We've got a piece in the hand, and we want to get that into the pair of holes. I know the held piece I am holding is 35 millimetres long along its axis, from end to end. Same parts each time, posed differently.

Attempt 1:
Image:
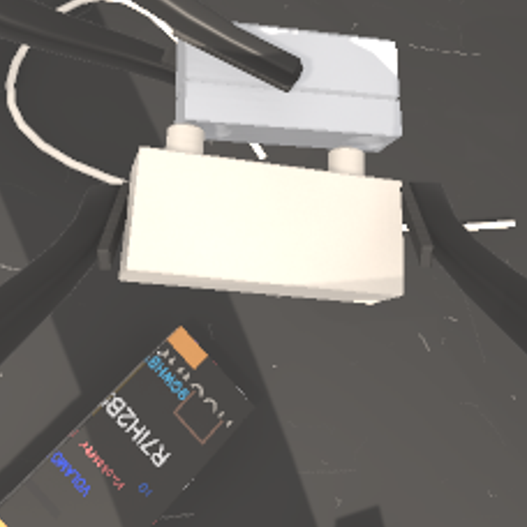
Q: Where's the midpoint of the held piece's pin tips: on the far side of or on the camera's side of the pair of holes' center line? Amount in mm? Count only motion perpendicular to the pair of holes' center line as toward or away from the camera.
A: Camera's side, 3.4 mm
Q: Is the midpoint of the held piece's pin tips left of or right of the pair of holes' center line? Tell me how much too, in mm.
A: Left, 5.0 mm
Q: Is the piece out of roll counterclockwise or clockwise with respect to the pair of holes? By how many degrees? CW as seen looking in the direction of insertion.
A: Counterclockwise, 1°
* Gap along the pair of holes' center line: 1.8 mm

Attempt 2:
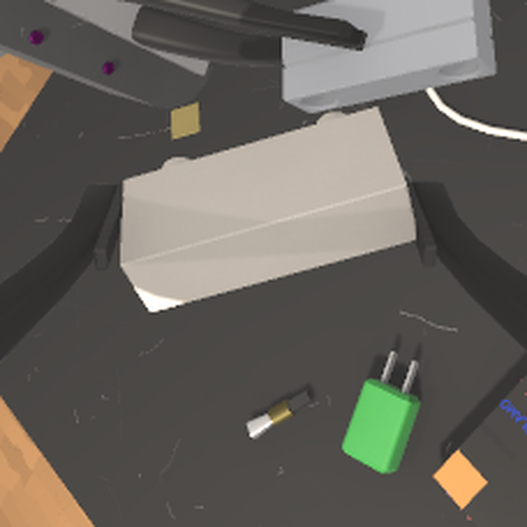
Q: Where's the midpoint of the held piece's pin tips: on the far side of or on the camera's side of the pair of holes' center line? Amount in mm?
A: Camera's side, 7.4 mm
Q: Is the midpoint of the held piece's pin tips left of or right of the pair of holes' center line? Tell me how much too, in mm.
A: Left, 33.3 mm
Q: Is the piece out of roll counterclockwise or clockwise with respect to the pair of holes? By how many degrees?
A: Clockwise, 20°
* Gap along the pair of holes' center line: 16.8 mm

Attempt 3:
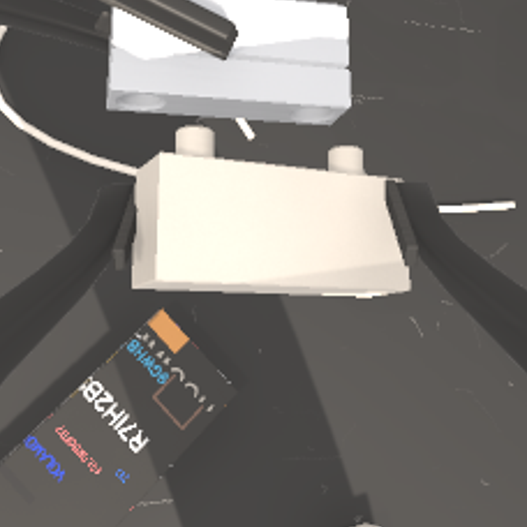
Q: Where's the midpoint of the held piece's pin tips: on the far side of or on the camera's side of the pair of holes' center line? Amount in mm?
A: Far side, 10.2 mm
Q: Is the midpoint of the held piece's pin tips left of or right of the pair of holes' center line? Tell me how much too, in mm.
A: Right, 10.4 mm
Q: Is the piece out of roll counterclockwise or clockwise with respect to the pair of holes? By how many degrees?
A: Clockwise, 11°
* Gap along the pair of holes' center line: 4.5 mm

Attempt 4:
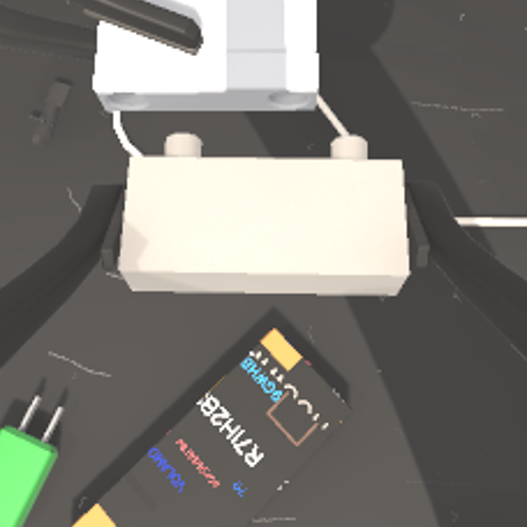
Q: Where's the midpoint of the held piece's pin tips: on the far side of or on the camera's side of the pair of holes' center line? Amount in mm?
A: Camera's side, 1.5 mm
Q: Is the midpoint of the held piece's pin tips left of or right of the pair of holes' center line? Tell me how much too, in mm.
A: Right, 14.4 mm
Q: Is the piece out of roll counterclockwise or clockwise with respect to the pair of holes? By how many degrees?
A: Clockwise, 1°
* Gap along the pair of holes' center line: 10.9 mm

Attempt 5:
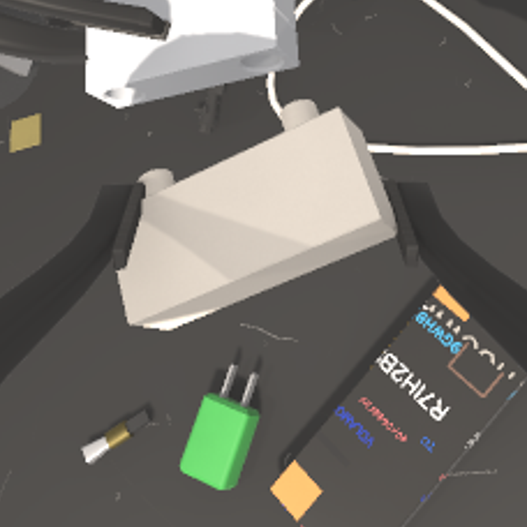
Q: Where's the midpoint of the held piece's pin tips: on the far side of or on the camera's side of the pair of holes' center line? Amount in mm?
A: Camera's side, 3.9 mm
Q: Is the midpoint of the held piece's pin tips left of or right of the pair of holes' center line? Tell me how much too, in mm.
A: Right, 7.7 mm
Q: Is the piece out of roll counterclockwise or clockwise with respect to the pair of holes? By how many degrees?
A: Clockwise, 1°
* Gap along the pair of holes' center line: 18.1 mm
